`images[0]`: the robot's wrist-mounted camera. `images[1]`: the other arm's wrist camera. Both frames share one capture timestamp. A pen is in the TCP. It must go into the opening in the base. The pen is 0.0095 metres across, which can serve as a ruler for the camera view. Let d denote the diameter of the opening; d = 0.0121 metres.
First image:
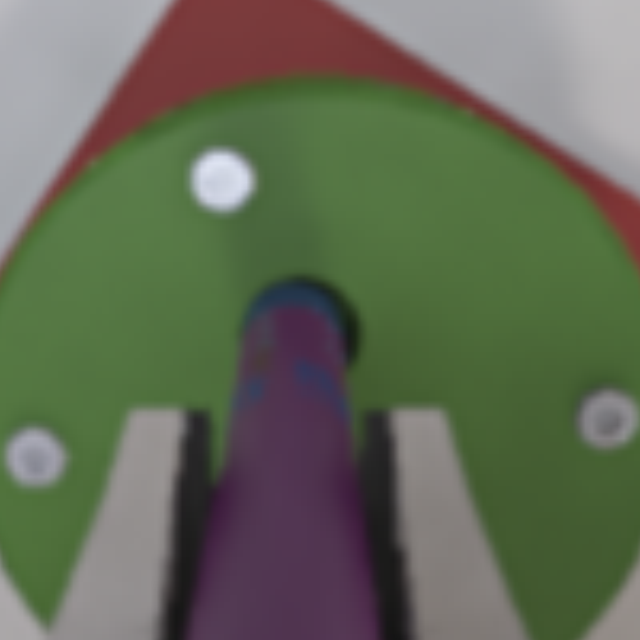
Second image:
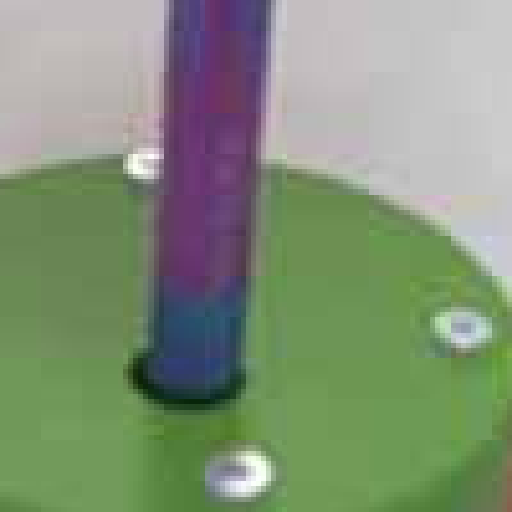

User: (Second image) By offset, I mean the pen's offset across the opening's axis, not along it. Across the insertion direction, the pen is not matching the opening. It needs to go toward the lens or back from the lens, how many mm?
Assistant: Back from the lens, 1.0 mm.
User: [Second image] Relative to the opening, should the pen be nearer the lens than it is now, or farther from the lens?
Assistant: Farther
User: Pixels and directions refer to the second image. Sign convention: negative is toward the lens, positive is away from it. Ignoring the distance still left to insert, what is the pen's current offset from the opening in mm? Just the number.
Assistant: -1.0
